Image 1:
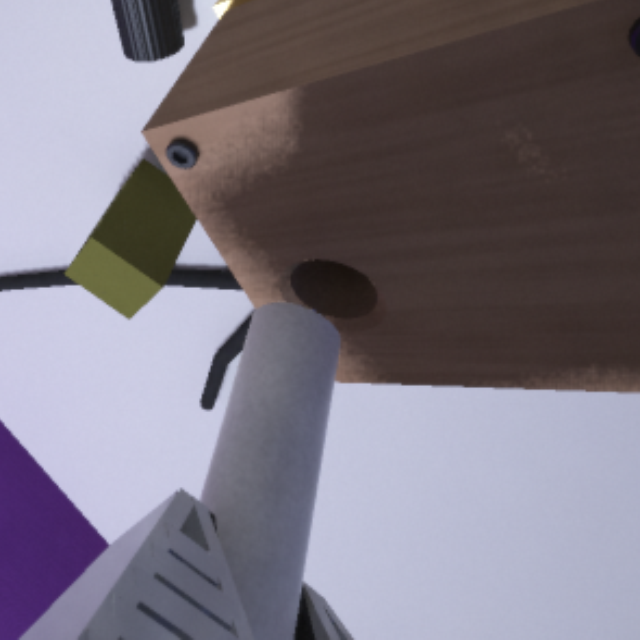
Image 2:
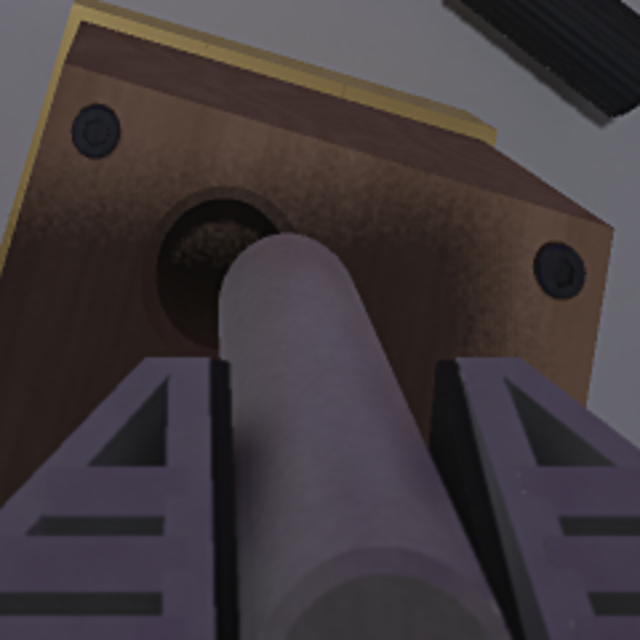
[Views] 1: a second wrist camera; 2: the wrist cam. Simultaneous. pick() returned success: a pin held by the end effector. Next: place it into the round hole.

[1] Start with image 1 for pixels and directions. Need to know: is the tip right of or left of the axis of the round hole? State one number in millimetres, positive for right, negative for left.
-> -4.1
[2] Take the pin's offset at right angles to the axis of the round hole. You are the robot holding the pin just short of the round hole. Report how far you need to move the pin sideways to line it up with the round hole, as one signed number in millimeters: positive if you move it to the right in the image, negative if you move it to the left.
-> +4.1 mm
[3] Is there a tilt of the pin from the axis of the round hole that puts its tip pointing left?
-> yes
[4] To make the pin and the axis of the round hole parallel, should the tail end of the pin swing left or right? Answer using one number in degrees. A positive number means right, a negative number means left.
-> -2
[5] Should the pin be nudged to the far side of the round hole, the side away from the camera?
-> Yes
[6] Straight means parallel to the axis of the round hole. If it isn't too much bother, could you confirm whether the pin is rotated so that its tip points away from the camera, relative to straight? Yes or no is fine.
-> No
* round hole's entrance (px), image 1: (331, 297)
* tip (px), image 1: (296, 326)
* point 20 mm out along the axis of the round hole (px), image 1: (307, 403)
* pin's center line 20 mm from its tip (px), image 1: (267, 454)
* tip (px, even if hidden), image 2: (287, 309)
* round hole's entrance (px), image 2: (224, 278)
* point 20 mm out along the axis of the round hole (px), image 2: (243, 354)
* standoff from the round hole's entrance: 10.4 mm
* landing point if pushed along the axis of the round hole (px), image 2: (274, 274)
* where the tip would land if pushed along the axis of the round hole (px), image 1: (309, 276)
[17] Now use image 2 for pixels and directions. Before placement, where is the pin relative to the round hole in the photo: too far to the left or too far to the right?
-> It's too far to the right.
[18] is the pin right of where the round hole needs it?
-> yes
